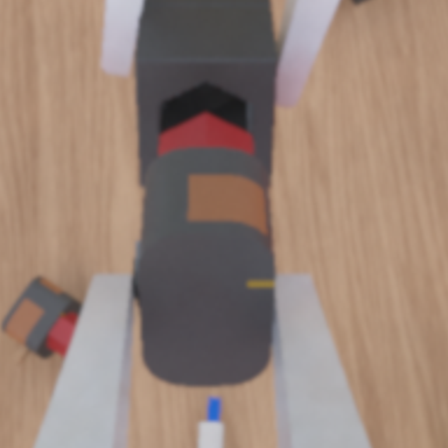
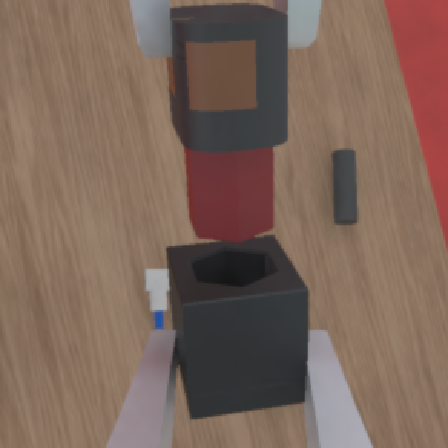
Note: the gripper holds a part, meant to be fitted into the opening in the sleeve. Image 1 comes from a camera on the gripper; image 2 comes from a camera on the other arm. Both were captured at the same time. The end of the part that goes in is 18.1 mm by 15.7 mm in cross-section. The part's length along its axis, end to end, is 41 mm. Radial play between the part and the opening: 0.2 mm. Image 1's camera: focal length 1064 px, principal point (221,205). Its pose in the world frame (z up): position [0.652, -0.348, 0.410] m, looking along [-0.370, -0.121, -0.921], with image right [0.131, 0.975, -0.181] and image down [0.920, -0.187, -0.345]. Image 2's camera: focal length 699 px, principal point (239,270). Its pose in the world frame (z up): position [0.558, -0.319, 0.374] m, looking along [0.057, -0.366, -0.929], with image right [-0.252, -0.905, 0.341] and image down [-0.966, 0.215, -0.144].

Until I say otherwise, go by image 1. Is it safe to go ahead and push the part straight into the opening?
Yes. It's lined up and straight, so slide it straight in.
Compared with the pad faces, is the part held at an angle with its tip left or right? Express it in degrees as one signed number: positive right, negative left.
0
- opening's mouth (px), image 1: (205,127)
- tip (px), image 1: (205,155)
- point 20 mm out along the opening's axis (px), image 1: (206,192)
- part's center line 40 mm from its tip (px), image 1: (206,311)
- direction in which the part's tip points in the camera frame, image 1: [-0.01, -0.60, 0.80]
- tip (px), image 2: (230,225)
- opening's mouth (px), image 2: (232,265)
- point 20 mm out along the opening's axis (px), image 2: (228,173)
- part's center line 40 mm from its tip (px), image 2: (222,16)
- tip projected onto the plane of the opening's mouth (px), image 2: (232,265)
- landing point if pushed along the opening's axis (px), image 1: (205,127)
